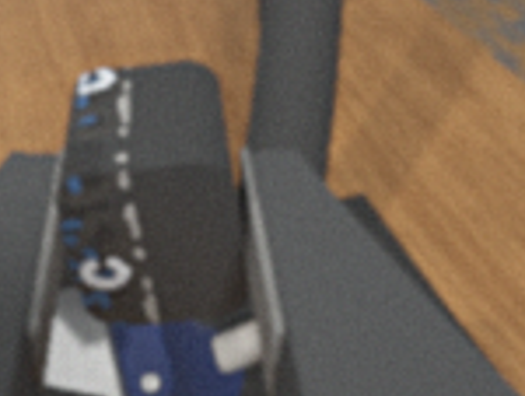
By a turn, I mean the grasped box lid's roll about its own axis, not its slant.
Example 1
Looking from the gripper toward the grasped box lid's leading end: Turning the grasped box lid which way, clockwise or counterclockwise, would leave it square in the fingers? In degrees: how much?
clockwise, 8 degrees
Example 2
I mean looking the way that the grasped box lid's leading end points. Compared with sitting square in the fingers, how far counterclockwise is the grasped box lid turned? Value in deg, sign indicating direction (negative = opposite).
8
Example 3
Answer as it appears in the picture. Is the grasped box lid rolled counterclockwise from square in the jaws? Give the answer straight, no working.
yes
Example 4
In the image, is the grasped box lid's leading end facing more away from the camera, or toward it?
away
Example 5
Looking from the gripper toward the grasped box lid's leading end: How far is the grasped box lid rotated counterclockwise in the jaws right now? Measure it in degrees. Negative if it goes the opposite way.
8
